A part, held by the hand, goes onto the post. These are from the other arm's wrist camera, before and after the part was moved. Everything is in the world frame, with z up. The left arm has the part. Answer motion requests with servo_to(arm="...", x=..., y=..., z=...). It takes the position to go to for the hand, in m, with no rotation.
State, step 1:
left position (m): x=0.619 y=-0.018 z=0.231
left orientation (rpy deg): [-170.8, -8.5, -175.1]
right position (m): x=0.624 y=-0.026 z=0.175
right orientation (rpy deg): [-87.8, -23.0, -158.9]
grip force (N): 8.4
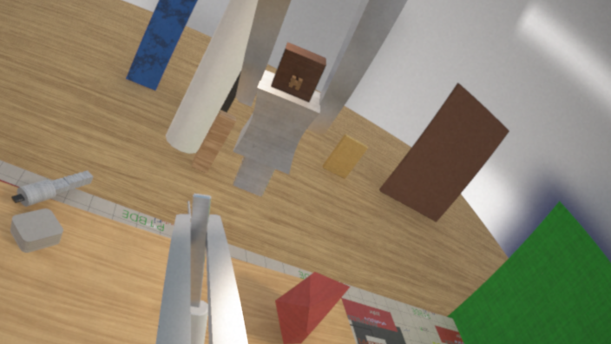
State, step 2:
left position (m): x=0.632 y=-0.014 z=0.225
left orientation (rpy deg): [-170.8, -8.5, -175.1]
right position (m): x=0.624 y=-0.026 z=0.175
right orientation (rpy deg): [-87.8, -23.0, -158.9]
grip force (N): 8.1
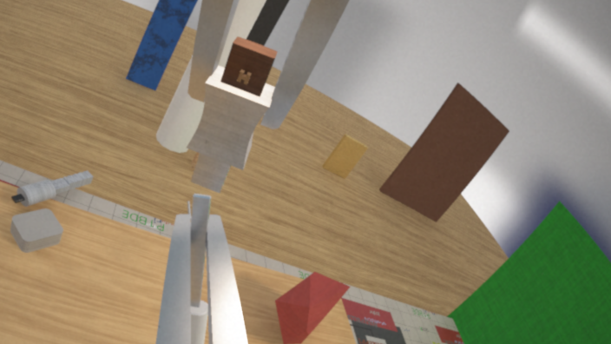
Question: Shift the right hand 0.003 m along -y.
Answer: servo_to(arm="right", x=0.624, y=-0.029, z=0.175)

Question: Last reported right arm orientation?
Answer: [-87.8, -23.0, -158.9]
